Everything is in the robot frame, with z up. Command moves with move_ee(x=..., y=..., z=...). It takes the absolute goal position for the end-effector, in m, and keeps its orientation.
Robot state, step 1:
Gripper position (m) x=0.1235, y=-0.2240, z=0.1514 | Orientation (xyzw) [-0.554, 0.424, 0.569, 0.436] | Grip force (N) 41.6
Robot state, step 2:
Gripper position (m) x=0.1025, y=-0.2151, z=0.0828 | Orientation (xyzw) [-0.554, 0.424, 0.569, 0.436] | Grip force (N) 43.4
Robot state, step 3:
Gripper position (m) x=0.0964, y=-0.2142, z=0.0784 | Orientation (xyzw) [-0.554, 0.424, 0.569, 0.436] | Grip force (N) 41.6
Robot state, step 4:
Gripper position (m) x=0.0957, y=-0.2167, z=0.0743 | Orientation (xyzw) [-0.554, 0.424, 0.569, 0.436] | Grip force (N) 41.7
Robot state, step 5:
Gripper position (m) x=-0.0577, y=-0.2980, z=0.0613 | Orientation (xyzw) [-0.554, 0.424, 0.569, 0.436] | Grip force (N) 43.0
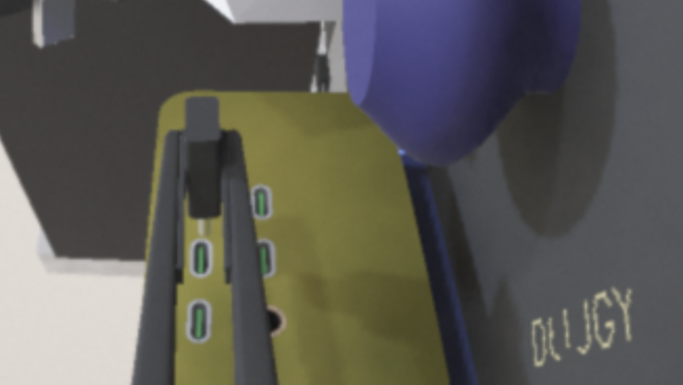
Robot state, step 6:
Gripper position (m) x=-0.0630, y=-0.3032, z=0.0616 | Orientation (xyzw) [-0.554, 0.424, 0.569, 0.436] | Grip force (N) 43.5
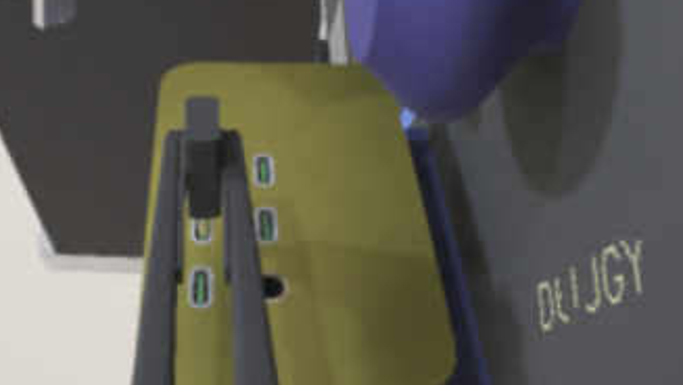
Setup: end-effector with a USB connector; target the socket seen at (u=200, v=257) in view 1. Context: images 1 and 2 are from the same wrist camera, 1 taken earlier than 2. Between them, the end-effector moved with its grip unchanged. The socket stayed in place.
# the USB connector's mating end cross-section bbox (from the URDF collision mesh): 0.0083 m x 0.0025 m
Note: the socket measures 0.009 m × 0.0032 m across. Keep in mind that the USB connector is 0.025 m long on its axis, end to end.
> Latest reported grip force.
43.5 N
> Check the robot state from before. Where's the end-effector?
x=-0.0630, y=-0.3032, z=0.0616
